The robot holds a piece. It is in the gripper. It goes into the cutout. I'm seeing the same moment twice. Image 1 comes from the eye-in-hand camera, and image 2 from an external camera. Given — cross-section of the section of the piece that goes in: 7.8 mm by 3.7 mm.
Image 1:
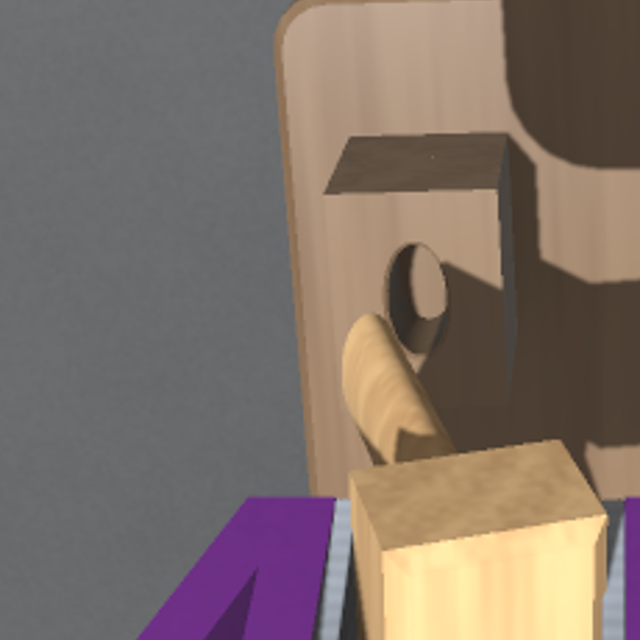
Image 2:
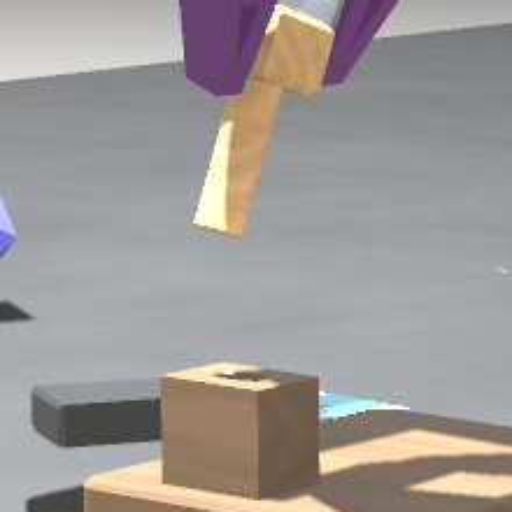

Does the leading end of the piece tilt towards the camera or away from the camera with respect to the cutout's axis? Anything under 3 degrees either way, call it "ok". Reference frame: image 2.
towards
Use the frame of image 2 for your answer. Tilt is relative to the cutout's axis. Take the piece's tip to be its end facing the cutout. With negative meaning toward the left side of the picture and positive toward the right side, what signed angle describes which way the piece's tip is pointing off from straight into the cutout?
-15°
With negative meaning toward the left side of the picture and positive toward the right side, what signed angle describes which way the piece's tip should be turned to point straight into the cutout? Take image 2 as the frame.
+15°
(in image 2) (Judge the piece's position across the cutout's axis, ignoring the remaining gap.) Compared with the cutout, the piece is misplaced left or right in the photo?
Left
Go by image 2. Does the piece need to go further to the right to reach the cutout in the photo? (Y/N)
Y
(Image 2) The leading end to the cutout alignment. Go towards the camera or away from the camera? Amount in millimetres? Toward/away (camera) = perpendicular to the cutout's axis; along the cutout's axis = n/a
1.2 mm towards
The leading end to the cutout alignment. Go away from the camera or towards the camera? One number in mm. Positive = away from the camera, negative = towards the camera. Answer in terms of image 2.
-1.2
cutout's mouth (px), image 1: [417, 301]
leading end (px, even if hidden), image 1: [370, 368]
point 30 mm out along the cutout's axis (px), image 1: [367, 491]
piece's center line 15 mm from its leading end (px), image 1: [427, 487]
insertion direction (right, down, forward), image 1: [0.00, -0.28, 0.96]
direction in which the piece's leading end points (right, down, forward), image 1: [-0.32, -0.33, 0.89]
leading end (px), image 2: [217, 232]
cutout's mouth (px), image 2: [240, 376]
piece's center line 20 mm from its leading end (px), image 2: [257, 85]
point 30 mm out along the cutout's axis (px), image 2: [238, 149]
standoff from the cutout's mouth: 18.9 mm
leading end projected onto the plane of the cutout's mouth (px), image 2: [218, 374]
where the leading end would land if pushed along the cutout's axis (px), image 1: [401, 264]
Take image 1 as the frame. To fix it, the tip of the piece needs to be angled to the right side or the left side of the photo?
It needs to be angled to the right side.
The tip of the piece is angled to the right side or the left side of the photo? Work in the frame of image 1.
It is angled to the left side.
